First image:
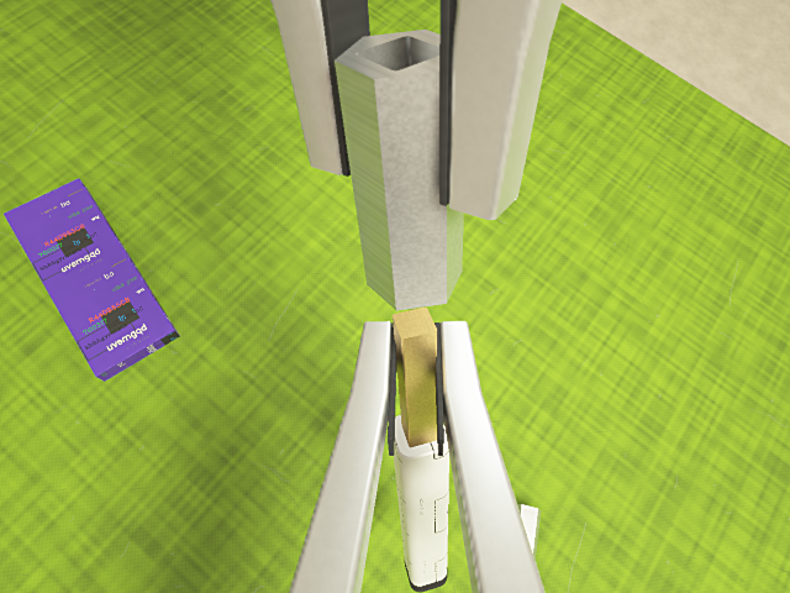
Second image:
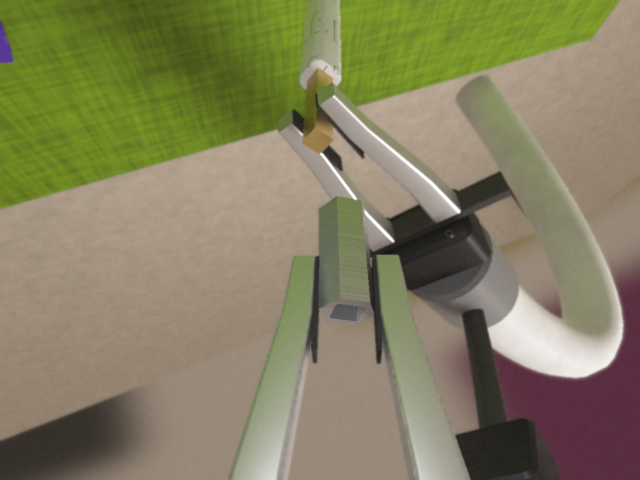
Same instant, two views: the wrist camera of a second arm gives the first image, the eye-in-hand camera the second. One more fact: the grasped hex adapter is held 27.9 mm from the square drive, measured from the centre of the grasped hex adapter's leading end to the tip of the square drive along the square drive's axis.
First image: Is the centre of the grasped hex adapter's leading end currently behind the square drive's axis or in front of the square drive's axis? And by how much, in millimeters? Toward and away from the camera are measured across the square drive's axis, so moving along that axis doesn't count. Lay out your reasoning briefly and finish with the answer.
The first image: leading end at (414, 278), square drive at (414, 322)
The second image: leading end at (342, 212), square drive at (317, 141)
Let g be the gap along the axis, d the offset away from the first image's camera, and s the offset to the right in the first image
s ≈ 0.5 mm
In the first image it looks 8.7 mm out along the axis: 0.72 g + 0.7 d = 8.7
In the second image it looks 26.1 mm out along the axis: 0.59 g - 0.61 d - 0.52 s = 26.1
Solving: g = 27.9 mm, d = -16.2 mm
So: 16.2 mm in front
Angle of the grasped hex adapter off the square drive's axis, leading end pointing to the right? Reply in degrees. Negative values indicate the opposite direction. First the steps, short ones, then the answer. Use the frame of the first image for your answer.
Leading end at (414, 278)
30 mm back along its center line: (406, 140)
If it were straight, that would be at (408, 136)
The difference has a component of 2.1 px to the left
At about 6.2 px/mm, that's 2.1 / 6.2 = 0.3 mm
Its back end leans asin(0.3 / 30) = 1° that way, so its leading end points to the right
So: 1
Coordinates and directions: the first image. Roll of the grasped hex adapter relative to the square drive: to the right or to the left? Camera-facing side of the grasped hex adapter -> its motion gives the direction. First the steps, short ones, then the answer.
Across its leading end, its midline runs from (381, 298) to (446, 260)
Matched to the square drive, that would run from (374, 288) to (454, 269)
So it's rolled about 22° to the right
So: right
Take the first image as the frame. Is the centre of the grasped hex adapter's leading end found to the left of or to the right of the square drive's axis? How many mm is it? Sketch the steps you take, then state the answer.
Leading end at (414, 278), square drive at (414, 322)
Gap along the axis ≈ 27.9 mm
Pushed straight on, it lands at (418, 370)
Its miss has a component of 2.2 px to the right
Scale that way ≈ 4.06 px/mm
Offset = 2.2 / 4.06 = 0.5 mm
So: 0.5 mm right
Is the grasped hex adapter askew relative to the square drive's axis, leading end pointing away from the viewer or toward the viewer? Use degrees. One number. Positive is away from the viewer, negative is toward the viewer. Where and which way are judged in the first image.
3
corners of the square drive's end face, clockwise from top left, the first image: (391, 314), (426, 306), (437, 330), (401, 339)
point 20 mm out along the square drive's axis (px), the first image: (411, 261)
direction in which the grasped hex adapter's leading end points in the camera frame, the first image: [0.07, 0.71, 0.70]
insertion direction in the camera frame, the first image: [0.06, 0.75, 0.66]
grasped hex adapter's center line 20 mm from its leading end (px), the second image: (344, 253)
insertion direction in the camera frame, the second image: [0.02, -0.76, 0.65]
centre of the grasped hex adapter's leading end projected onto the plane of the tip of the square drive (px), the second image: (341, 165)
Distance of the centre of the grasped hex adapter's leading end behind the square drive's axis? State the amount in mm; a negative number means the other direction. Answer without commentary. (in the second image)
12.4
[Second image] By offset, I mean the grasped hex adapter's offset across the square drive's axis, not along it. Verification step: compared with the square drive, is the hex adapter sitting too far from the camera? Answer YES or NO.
YES
